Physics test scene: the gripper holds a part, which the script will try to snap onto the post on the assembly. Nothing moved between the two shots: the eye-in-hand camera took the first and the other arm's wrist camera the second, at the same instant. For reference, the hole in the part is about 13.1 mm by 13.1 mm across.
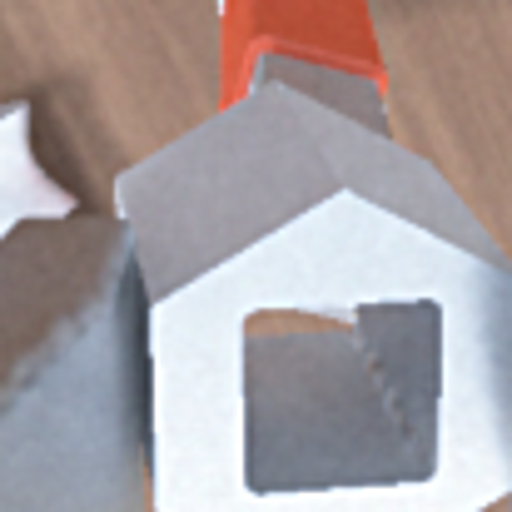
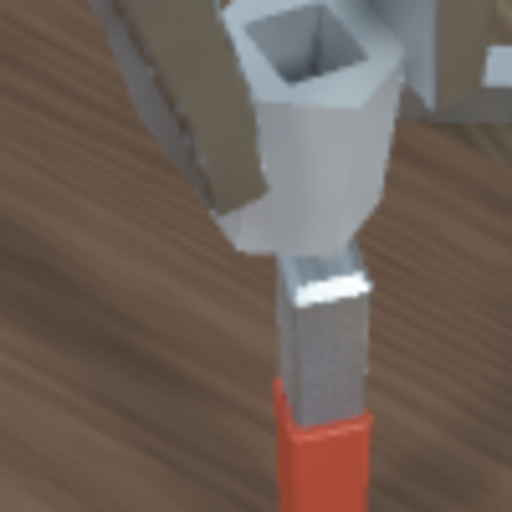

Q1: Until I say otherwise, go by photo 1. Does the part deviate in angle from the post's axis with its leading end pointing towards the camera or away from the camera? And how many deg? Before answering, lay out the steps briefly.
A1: Leading end at (274, 256)
20 mm back along its center line: (319, 350)
If it were straight, that would be at (281, 357)
The difference has a component of 2.3 px towards the camera
At about 13.41 px/mm, that's 2.3 / 13.41 = 0.2 mm
Its back end leans asin(0.2 / 20) = 1° that way, so its leading end points away from the camera
Answer: 1° away
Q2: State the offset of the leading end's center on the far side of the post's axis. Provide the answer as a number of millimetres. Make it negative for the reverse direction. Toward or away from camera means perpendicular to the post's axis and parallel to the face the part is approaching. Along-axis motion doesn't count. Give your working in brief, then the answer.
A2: Photo 1: leading end at (274, 256), post at (319, 250)
Photo 2: leading end at (286, 195), post at (323, 258)
Let g be the gap along the axis, d the offset away from photo 1's camera, and s the offset to the right in photo 1
s ≈ -3.6 mm
In photo 1 it looks 0.0 mm out along the axis: 0.35 g + 0.94 d + 0.03 s = 0.0
In photo 2 it looks 9.1 mm out along the axis: 0.62 g - 0.63 d + 0.46 s = 9.1
Solving: g = 12.7 mm, d = -4.6 mm
Answer: -4.6
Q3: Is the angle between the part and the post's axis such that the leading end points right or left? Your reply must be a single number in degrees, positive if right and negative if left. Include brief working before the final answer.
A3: Leading end at (274, 256)
20 mm back along its center line: (319, 350)
If it were straight, that would be at (281, 357)
The difference has a component of 39.0 px right
At about 14.58 px/mm, that's 39.0 / 14.58 = 2.7 mm
Its back end leans asin(2.7 / 20) = 8° that way, so its leading end points left
Answer: -8
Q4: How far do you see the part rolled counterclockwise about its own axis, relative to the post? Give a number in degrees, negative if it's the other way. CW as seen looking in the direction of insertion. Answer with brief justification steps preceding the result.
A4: Across its leading end, its midline runs from (117, 265) to (428, 247)
Matched to the post, that would run from (121, 224) to (421, 287)
So it's rolled about 16° counterclockwise
Answer: 16
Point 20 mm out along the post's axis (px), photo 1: (330, 342)
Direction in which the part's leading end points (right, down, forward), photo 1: [-0.17, -0.38, 0.91]
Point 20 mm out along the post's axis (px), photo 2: (323, 171)
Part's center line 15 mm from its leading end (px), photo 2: (295, 119)
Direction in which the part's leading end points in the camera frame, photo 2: [-0.12, 0.54, 0.83]
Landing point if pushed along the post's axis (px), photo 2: (287, 250)
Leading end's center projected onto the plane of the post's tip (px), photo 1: (271, 203)
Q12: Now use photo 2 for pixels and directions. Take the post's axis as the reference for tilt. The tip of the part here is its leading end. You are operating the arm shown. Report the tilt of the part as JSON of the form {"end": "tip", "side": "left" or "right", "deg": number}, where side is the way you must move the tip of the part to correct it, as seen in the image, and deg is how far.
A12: {"end": "tip", "side": "right", "deg": 6}
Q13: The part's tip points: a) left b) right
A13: a
